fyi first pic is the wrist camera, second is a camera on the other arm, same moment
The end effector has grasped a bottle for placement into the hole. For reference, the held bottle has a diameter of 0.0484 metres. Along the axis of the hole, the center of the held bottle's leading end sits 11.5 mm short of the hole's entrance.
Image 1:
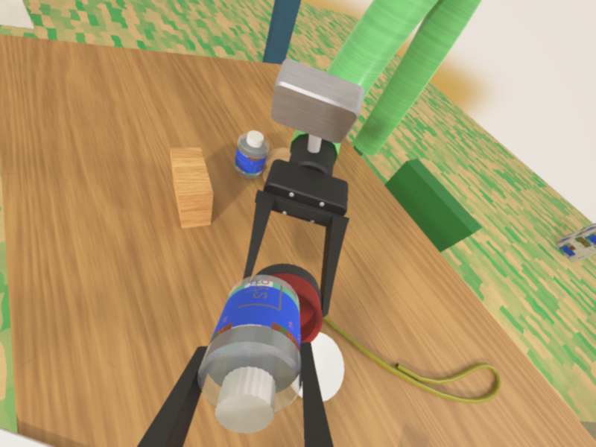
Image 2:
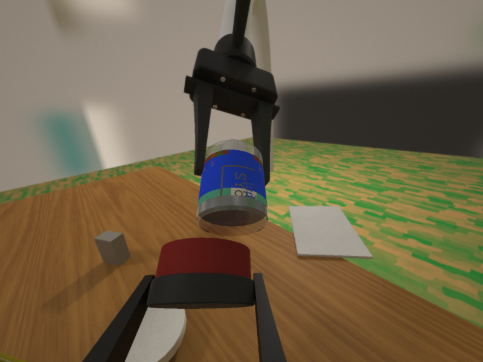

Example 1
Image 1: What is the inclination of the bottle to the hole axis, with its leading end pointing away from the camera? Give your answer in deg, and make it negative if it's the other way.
0.0

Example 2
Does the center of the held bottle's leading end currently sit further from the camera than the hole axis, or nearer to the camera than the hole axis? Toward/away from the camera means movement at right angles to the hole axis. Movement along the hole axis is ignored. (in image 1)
nearer

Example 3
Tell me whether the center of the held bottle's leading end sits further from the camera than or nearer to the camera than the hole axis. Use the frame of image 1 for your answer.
nearer

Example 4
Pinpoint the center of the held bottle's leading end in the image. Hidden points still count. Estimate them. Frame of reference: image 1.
(263, 303)

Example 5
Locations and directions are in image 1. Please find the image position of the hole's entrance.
(282, 321)

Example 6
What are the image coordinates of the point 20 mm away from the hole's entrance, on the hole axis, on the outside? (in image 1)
(281, 342)

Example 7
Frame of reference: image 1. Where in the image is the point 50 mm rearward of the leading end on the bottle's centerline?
(252, 370)

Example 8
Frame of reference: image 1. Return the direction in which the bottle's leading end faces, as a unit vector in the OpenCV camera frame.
[-0.02, -0.34, 0.94]

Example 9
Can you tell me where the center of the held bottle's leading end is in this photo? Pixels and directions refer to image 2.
(232, 224)

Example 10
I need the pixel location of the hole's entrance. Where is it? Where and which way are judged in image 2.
(207, 251)

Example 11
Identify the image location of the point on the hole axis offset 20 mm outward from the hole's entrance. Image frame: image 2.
(209, 225)

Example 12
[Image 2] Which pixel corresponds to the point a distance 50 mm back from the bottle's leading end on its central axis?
(233, 166)

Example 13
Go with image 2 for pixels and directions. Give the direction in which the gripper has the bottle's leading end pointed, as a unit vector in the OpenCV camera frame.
[0.02, 0.82, -0.57]

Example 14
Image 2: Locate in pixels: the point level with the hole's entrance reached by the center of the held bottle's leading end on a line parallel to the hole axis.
(232, 242)

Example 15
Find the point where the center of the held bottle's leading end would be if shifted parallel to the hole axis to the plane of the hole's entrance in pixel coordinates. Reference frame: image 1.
(265, 293)
